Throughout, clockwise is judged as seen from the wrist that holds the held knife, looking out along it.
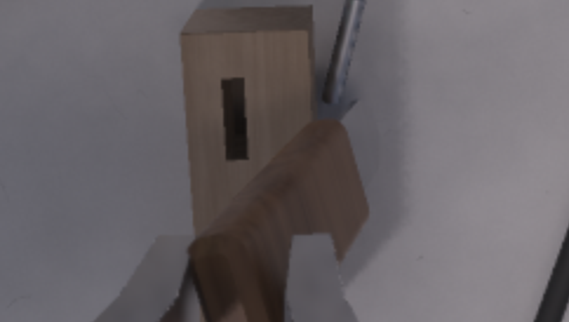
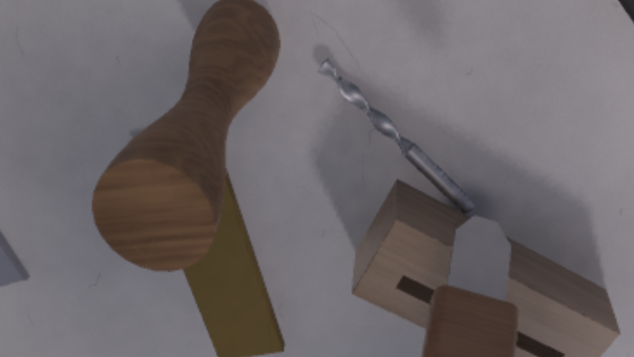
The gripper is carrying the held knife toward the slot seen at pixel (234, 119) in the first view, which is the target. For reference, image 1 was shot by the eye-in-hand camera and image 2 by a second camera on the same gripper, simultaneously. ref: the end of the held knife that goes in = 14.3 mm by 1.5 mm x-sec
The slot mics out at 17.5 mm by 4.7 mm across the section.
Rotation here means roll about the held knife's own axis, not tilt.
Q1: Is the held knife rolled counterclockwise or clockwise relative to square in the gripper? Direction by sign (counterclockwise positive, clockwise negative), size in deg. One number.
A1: +16
